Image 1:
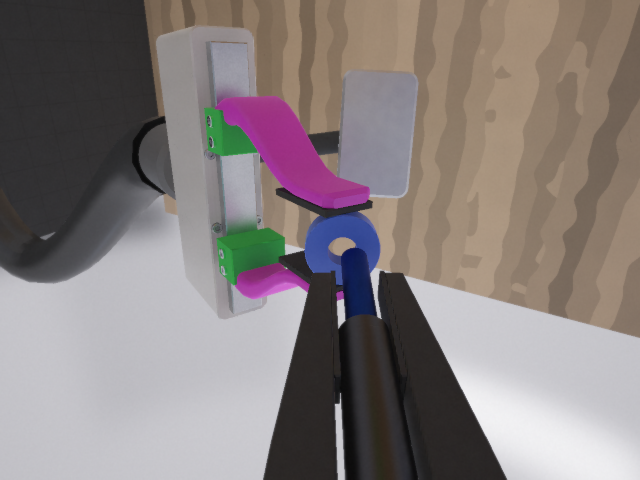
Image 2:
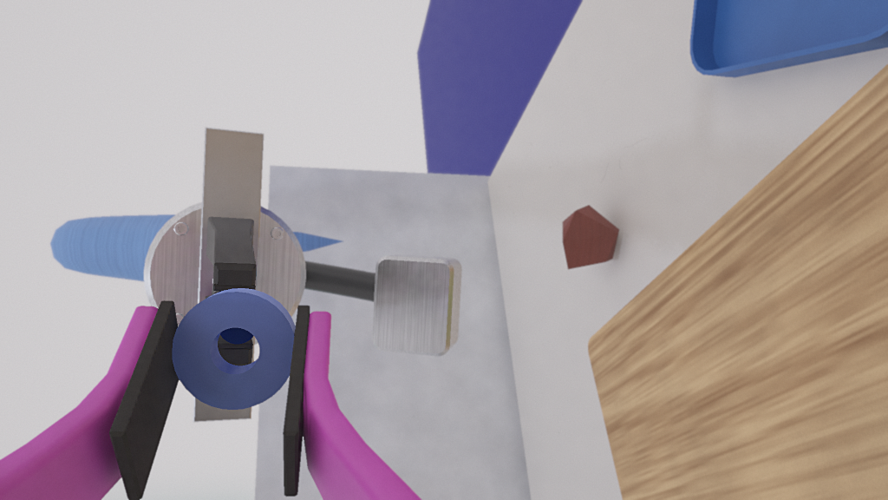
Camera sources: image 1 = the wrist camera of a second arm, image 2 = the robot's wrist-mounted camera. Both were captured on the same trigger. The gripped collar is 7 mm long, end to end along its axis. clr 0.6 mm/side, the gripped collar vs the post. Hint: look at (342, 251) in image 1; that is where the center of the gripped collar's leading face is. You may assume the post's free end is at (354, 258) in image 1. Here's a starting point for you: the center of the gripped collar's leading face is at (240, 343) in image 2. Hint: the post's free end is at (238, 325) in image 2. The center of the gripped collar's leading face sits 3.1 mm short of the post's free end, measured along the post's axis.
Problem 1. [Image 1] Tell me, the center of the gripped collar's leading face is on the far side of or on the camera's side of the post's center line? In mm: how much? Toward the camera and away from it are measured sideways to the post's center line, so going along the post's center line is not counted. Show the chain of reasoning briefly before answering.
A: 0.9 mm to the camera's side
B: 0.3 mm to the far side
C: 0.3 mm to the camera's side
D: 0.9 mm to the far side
Leading end at (342, 251), post at (354, 258)
Gap along the axis ≈ 3.1 mm
Pushed straight on, it lands at (343, 257)
Its miss has a component of 2.7 px towards the camera
Scale that way ≈ 2.85 px/mm
Offset = 2.7 / 2.85 = 0.9 mm
Final answer: A
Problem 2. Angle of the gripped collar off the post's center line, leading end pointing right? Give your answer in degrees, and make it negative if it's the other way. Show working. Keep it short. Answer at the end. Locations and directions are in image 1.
Leading end at (342, 251)
10 mm back along its center line: (341, 239)
If it were straight, that would be at (341, 234)
The difference has a component of 0.5 px left
At about 3.15 px/mm, that's 0.5 / 3.15 = 0.2 mm
Its rear end leans asin(0.2 / 10) = 1° that way, so its leading end points right
Final answer: +1
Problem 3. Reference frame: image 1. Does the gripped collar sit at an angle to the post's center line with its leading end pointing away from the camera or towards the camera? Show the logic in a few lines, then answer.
Leading end at (342, 251)
10 mm back along its center line: (341, 239)
If it were straight, that would be at (341, 234)
The difference has a component of 4.7 px away from the camera
At about 2.69 px/mm, that's 4.7 / 2.69 = 1.7 mm
Its rear end leans asin(1.7 / 10) = 10° that way, so its leading end points towards the camera
Final answer: Towards
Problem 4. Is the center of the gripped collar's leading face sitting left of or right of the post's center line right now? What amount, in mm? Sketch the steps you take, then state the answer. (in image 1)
Leading end at (342, 251), post at (354, 258)
Gap along the axis ≈ 3.1 mm
Pushed straight on, it lands at (343, 257)
Its miss has a component of 10.8 px left
Scale that way ≈ 3.45 px/mm
Offset = 10.8 / 3.45 = 3.1 mm
Final answer: Left, 3.1 mm
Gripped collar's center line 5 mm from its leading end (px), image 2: (236, 348)
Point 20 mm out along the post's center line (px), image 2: (241, 344)
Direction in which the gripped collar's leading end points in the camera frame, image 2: [-0.17, -0.04, 0.98]
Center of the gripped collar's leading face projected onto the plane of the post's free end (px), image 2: (240, 340)
